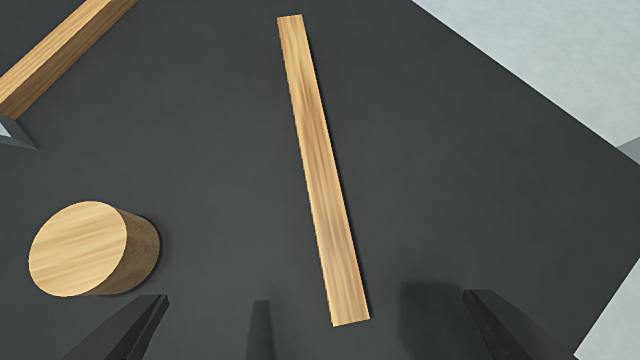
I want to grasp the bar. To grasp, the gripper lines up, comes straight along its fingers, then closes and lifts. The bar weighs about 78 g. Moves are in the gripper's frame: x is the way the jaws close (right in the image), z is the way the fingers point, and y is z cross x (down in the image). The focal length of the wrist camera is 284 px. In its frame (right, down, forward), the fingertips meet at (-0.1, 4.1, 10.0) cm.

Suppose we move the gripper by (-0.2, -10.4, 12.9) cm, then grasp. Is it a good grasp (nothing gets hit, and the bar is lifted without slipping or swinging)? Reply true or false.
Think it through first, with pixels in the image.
Open fingertips: (225, 3) and (393, 3)
Their height above the table: 8.3 cm
Way in: clear.
Between the pads: nothing. They close 8.0 cm to the side of it.
Answer: false

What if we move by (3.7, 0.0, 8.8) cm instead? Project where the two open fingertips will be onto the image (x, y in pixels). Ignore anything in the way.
(292, 185) and (454, 184)

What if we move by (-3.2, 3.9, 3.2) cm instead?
(151, 306) and (355, 303)

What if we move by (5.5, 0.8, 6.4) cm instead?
(321, 217) and (501, 215)
